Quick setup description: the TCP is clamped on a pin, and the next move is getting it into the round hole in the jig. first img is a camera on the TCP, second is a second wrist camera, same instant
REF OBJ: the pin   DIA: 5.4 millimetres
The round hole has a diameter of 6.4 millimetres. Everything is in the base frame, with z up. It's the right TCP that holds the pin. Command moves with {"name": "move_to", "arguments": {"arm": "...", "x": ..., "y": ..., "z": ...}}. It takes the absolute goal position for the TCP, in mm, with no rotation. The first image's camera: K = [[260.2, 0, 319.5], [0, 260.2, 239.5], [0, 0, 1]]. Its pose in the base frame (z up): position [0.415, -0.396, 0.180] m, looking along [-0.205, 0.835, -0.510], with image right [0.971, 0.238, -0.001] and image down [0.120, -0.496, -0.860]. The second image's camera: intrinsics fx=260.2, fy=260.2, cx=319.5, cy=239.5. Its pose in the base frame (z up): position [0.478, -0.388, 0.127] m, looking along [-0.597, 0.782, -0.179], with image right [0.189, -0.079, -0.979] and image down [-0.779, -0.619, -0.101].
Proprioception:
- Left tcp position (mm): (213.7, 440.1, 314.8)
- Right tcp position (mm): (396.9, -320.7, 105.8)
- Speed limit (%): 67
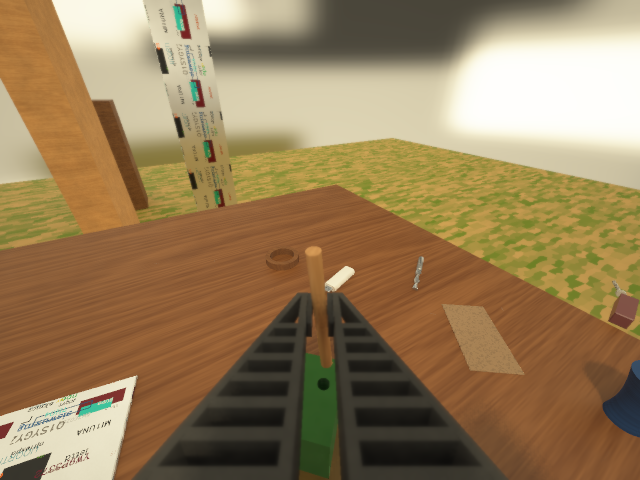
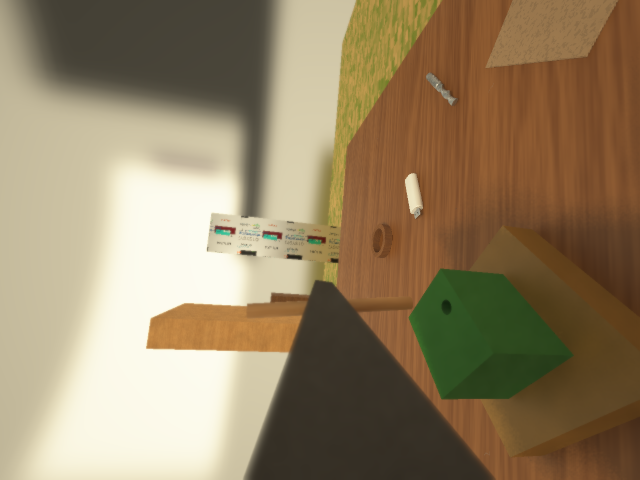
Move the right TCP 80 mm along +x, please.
{"name": "move_to", "arguments": {"arm": "right", "x": 476.9, "y": -320.7, "z": 105.8}}
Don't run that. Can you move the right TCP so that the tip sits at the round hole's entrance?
{"name": "move_to", "arguments": {"arm": "right", "x": 395.6, "y": -320.7, "z": 88.0}}
